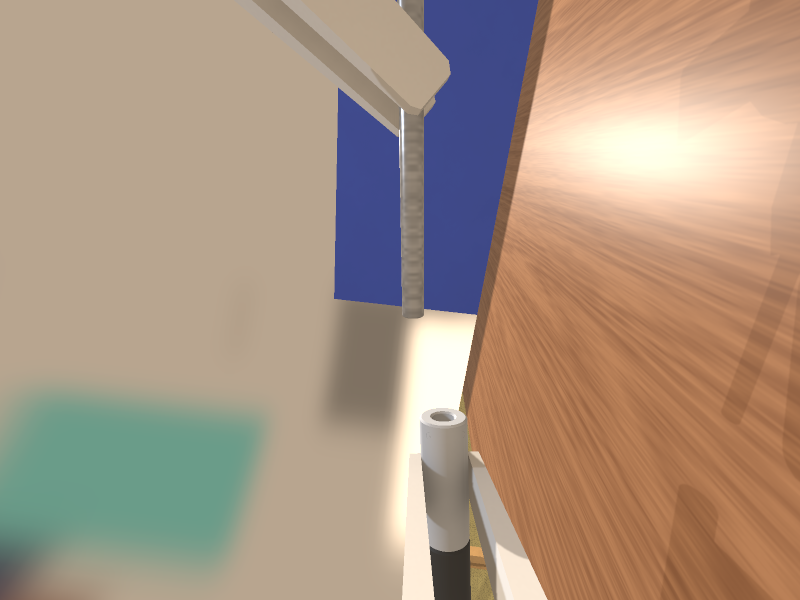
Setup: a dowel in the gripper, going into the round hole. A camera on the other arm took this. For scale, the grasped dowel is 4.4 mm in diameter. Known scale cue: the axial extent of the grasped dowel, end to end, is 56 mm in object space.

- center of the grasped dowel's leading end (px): (413, 315)
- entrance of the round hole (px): (443, 416)
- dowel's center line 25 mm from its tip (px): (411, 186)
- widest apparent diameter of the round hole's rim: 23 px
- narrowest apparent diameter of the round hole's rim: 9 px
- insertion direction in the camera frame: [0.03, 1.00, 0.07]
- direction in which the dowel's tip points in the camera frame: [0.02, 0.97, 0.24]
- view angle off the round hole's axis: 67°
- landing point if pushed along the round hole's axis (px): (416, 425)
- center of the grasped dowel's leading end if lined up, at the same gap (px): (440, 312)
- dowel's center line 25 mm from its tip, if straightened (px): (409, 190)
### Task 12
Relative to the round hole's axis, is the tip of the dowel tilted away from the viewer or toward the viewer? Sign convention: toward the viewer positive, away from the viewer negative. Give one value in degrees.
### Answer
-10
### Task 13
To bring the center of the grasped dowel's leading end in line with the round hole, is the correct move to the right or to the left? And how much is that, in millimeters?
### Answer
5.7 mm right
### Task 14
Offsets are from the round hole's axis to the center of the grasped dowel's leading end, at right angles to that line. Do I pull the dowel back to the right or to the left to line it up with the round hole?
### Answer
right
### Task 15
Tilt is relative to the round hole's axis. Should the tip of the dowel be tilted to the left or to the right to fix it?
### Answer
The tip should be tilted to the right.
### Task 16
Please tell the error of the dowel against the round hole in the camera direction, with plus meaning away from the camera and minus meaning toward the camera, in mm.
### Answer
-4.5 mm
